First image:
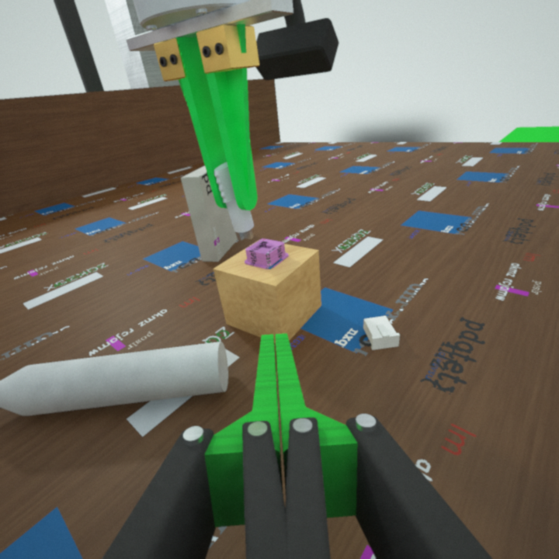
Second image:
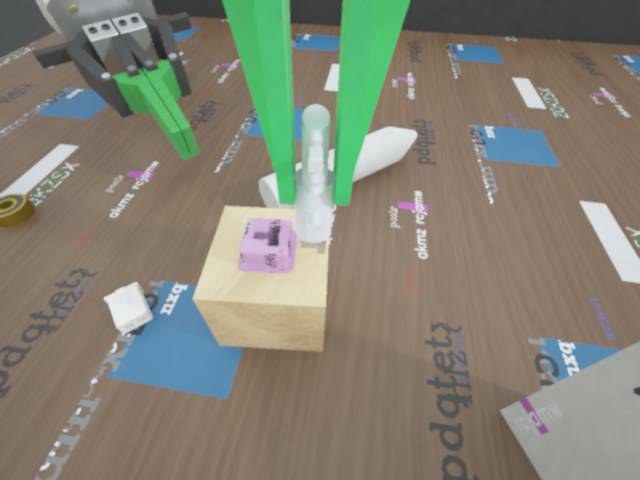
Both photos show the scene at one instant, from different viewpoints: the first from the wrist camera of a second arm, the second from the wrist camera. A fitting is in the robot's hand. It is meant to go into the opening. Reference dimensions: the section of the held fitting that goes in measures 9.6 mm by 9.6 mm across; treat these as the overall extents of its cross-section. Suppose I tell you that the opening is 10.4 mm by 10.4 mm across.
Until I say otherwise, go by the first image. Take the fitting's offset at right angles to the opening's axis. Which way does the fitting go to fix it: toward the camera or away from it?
Toward the camera, 16.6 mm.
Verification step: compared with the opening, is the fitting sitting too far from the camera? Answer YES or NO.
YES
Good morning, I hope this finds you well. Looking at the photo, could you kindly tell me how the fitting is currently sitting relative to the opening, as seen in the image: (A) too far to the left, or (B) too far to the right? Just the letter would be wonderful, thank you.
A
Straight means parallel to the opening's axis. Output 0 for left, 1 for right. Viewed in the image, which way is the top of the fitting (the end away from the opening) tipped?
0
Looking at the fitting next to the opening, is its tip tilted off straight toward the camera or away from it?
Its tip is tilted off away from the camera.
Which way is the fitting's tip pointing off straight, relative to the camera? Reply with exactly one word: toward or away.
away
